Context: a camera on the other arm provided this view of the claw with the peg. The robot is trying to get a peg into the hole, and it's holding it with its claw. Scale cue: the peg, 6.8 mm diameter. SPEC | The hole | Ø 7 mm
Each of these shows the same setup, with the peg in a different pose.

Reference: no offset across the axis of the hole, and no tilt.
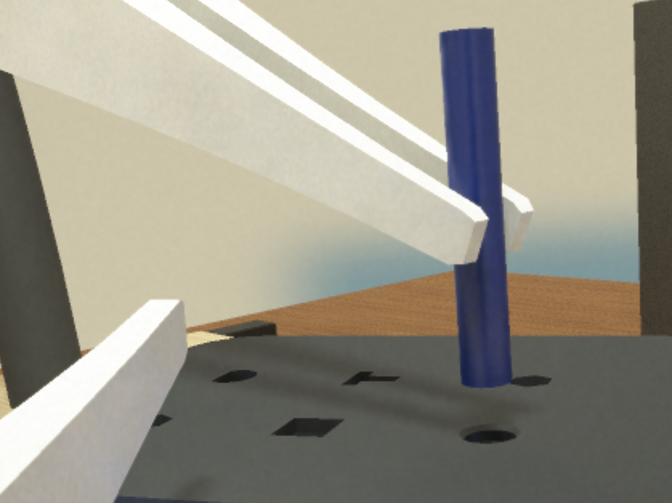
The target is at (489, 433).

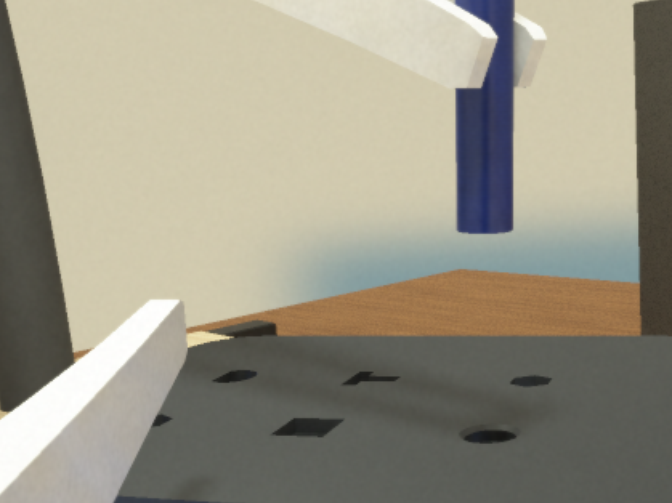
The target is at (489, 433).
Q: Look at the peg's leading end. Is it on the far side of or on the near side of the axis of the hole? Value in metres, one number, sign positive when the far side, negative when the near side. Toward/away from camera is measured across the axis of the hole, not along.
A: -0.0072
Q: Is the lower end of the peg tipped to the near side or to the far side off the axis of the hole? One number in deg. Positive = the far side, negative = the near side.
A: +2
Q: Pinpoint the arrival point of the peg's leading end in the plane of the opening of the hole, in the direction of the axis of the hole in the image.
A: (497, 450)
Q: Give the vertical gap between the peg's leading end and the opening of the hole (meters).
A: 0.0282 m

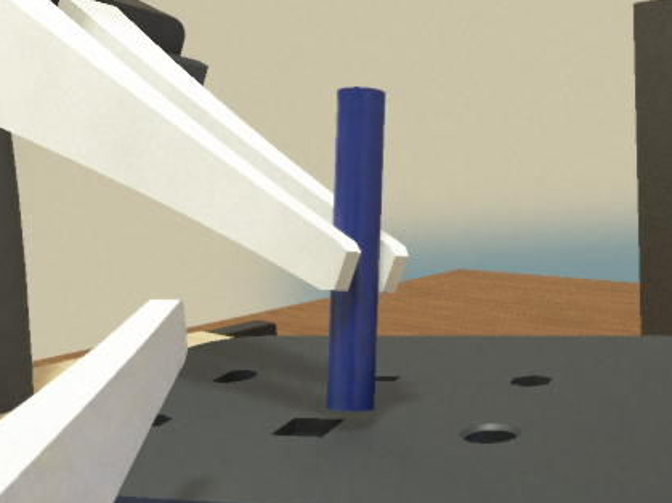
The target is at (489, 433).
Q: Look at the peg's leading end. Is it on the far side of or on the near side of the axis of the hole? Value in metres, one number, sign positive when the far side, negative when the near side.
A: +0.0083
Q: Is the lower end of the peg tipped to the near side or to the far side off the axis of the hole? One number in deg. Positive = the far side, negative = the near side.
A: -10
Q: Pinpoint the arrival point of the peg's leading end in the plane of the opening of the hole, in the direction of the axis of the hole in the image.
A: (351, 425)
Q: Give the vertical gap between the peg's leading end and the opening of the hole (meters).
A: 0.0025 m

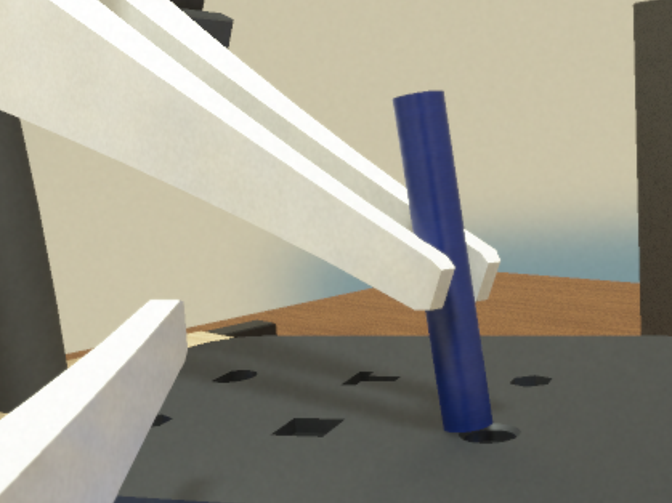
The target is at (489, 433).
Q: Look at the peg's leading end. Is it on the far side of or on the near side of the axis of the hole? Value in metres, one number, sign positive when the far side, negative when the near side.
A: +0.0022
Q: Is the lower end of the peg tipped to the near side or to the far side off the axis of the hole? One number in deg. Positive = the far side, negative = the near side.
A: -4
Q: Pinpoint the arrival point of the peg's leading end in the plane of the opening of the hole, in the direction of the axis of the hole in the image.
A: (468, 429)
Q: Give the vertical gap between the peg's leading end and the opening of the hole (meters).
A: 0.0005 m

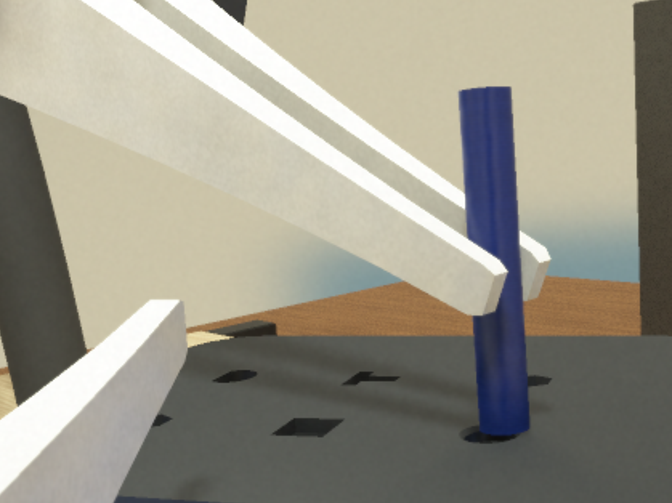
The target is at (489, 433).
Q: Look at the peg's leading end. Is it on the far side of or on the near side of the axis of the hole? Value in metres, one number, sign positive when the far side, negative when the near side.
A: +0.0008
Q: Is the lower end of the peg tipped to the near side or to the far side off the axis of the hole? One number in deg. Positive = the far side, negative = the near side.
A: -3
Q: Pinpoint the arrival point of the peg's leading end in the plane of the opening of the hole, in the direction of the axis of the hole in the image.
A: (505, 430)
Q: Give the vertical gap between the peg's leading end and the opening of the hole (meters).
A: 0.0003 m

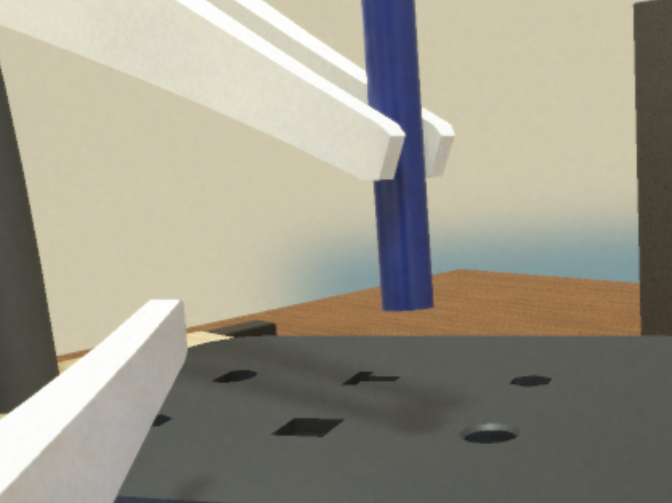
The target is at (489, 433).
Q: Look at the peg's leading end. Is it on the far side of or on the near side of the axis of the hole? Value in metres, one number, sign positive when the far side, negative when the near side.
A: +0.0002
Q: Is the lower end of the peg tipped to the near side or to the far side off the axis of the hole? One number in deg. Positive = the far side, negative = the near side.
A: -5
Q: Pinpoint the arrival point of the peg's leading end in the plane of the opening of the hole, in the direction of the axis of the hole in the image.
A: (417, 437)
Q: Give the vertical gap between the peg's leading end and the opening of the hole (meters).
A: 0.0178 m
